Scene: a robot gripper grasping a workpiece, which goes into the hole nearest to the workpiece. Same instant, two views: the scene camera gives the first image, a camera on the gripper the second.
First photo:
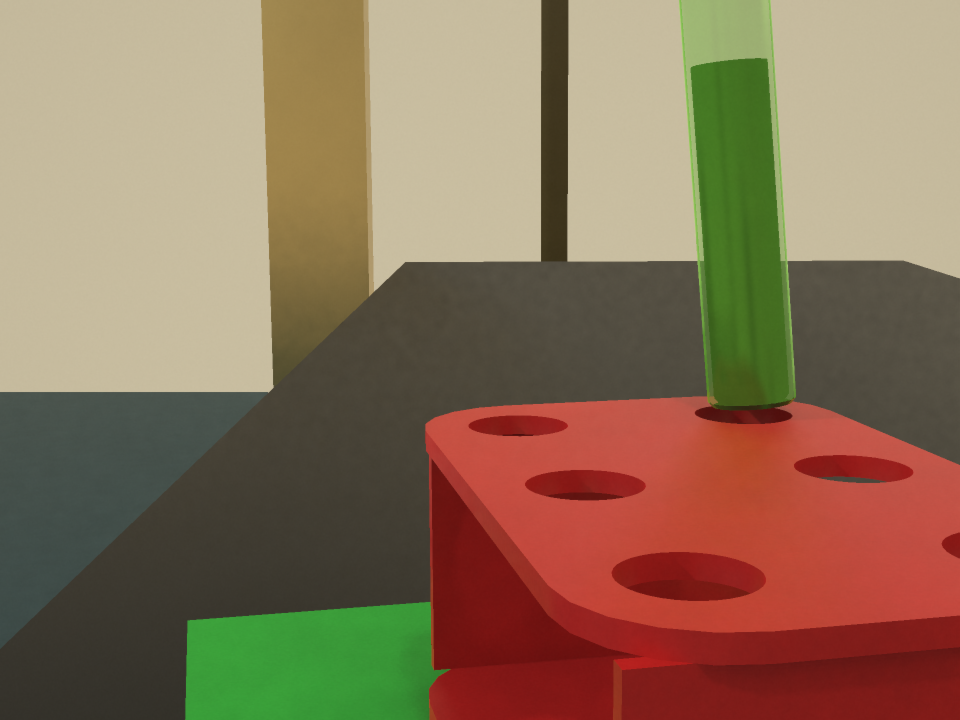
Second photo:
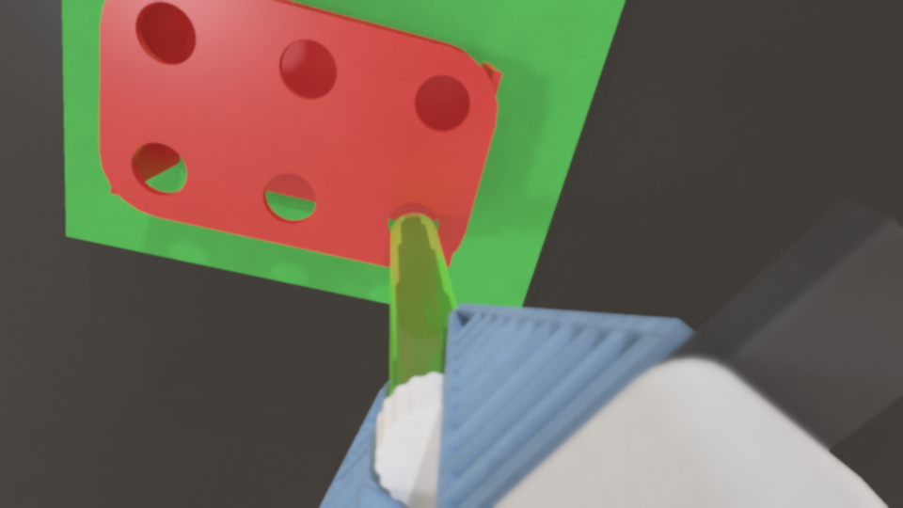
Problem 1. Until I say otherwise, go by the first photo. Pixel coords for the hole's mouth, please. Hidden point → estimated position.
(743, 414)
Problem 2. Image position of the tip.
(751, 403)
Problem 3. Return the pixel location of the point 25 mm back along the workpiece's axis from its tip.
(743, 275)
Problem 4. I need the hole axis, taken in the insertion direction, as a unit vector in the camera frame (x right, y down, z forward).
[0.01, 0.99, 0.16]
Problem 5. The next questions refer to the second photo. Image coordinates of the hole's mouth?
(413, 227)
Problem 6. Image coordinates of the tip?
(413, 234)
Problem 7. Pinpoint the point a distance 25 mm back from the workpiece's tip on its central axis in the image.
(416, 258)
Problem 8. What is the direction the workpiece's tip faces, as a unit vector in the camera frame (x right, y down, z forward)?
[-0.10, -0.33, 0.94]
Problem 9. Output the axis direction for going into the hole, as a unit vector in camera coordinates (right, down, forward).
[-0.02, -0.38, 0.92]
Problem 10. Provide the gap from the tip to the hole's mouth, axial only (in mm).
1.8
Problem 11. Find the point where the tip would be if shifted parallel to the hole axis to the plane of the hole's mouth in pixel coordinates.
(414, 232)
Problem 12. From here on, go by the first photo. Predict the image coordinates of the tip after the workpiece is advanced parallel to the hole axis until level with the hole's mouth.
(751, 412)
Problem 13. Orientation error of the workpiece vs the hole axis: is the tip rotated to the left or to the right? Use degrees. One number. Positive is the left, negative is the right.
-5.3
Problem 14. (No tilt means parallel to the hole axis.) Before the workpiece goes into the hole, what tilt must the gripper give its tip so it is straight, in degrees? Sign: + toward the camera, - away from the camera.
-1.8°
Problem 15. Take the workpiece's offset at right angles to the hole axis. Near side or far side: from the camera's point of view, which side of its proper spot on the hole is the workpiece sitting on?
Far side
